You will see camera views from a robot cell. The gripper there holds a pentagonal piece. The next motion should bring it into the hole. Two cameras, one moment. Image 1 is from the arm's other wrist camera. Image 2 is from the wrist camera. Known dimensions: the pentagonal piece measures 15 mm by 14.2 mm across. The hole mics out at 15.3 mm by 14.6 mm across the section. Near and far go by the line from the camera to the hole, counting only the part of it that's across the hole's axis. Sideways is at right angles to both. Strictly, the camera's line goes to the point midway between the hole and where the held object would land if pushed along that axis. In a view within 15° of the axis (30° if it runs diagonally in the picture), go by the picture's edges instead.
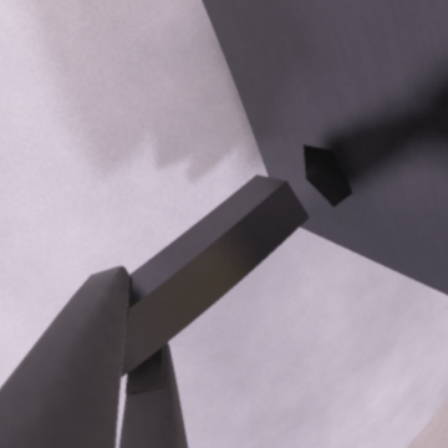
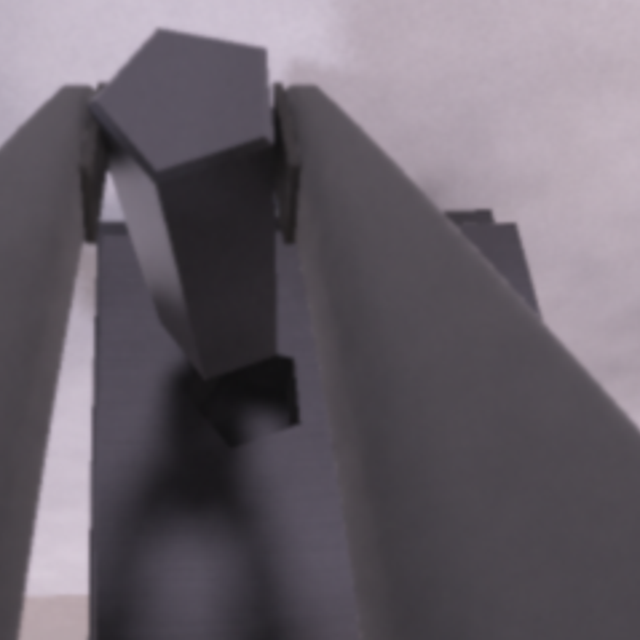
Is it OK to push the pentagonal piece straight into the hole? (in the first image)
No. Tilt the pentagonal piece's rear end 8° up in the image and 3° farther from the camera, pivoting on its leading end. Move the pentagonal piece 6.7 mm closer to the camera. Then guide it straight in.
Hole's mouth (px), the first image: (325, 175)
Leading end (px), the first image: (282, 199)
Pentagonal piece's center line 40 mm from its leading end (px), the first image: (133, 323)
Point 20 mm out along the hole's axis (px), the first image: (248, 224)
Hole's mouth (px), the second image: (247, 392)
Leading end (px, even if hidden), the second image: (224, 323)
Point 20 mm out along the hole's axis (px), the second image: (257, 320)
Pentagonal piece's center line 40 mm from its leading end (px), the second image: (196, 152)
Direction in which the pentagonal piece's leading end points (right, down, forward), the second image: [0.09, 0.54, 0.83]
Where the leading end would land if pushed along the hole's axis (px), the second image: (222, 351)
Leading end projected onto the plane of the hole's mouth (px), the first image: (310, 181)
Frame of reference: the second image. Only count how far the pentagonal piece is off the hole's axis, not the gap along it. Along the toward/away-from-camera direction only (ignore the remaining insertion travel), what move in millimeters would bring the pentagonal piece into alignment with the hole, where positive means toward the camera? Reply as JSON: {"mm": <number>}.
{"mm": 5.5}
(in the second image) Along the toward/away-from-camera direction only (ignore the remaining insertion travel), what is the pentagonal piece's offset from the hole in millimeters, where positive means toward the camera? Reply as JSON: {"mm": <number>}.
{"mm": -5.5}
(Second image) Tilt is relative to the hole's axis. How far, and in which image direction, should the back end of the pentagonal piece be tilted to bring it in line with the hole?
4° to the right
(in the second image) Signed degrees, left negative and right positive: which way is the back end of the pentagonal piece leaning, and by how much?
-4°
